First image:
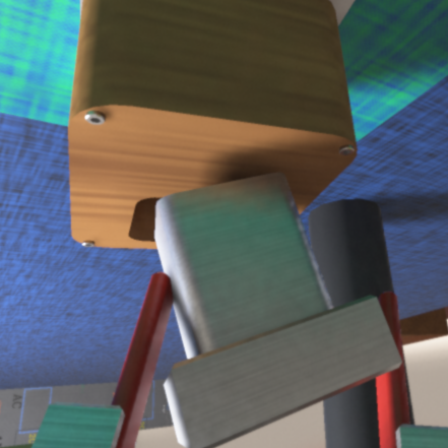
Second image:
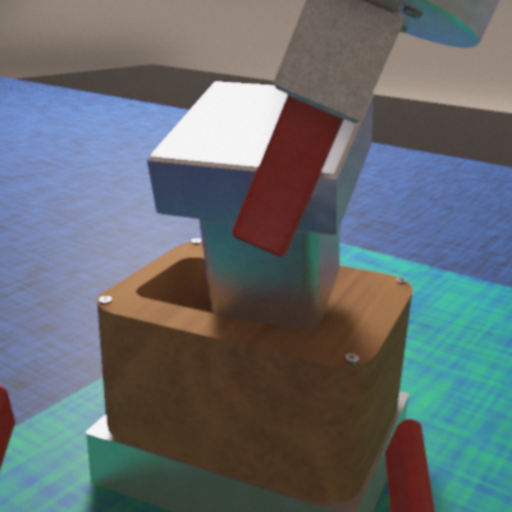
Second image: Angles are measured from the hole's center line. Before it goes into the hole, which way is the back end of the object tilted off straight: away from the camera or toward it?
The back end is tilted 14.1° toward the camera.
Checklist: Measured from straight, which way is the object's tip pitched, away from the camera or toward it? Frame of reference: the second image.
The tip is pitched 14.1° away from the camera.
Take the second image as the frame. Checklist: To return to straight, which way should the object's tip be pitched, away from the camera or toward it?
The tip should be pitched 14.1° toward the camera.
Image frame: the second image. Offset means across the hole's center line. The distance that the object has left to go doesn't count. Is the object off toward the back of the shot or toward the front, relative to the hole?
Toward the front
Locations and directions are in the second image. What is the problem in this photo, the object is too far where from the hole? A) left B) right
B
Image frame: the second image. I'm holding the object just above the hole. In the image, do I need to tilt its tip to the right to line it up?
No
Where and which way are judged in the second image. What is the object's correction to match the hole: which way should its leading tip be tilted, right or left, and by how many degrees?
Left, 5.4 degrees
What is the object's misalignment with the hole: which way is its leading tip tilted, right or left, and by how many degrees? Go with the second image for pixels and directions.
Right, 5.4 degrees
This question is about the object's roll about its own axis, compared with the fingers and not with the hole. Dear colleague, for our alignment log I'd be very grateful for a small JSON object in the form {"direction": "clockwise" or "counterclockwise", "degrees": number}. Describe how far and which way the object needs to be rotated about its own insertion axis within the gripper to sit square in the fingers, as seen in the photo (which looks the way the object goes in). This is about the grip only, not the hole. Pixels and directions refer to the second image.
{"direction": "counterclockwise", "degrees": 13.0}
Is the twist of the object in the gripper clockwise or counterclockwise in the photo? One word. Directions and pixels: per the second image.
clockwise
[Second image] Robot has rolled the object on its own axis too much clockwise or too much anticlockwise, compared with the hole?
anticlockwise
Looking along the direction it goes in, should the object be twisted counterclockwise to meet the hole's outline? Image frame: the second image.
No.
